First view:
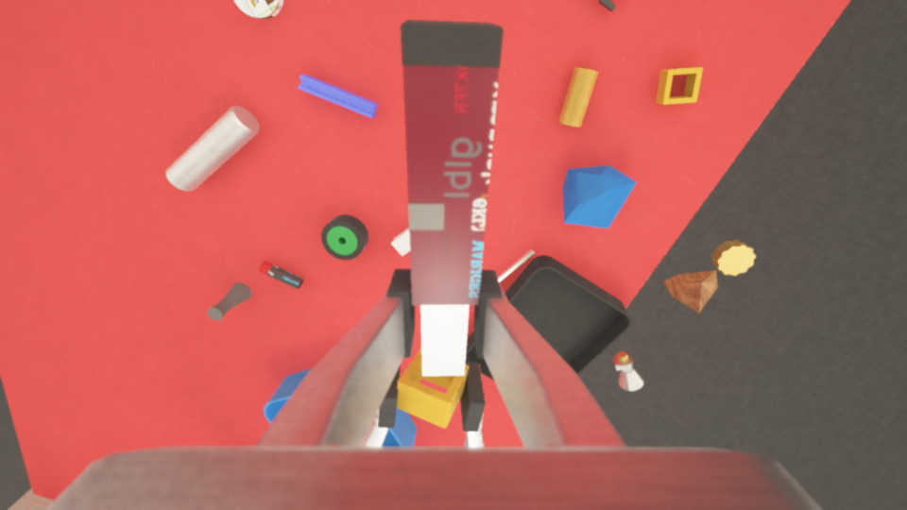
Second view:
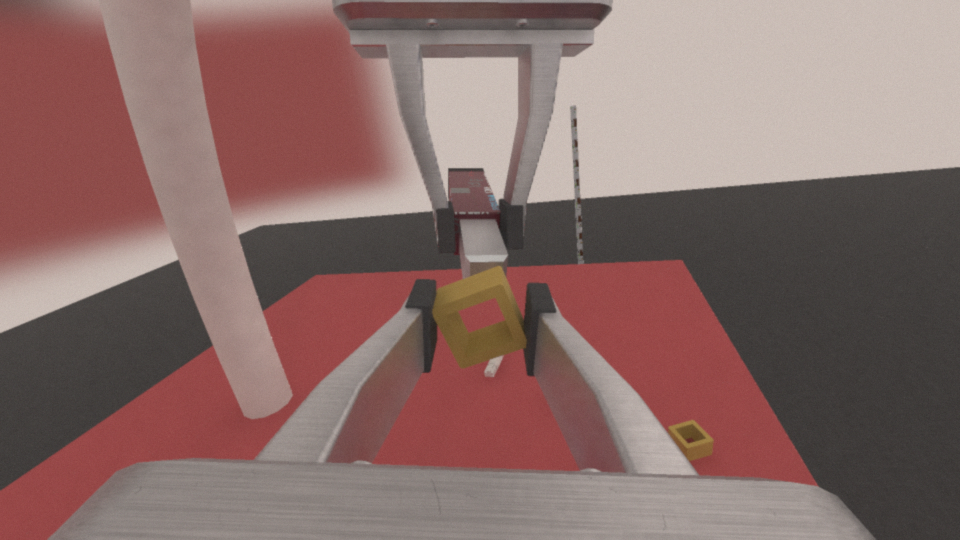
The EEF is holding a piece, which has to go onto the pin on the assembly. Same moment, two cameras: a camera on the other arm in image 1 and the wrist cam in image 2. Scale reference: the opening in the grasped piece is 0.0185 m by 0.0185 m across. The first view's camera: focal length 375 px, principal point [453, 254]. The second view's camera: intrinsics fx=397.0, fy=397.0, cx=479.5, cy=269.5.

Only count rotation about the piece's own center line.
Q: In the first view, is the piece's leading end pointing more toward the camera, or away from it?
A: Toward

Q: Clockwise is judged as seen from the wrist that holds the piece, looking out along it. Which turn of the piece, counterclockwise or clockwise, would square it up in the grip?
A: Clockwise

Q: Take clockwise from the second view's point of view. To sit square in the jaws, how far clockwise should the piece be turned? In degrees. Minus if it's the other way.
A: 24
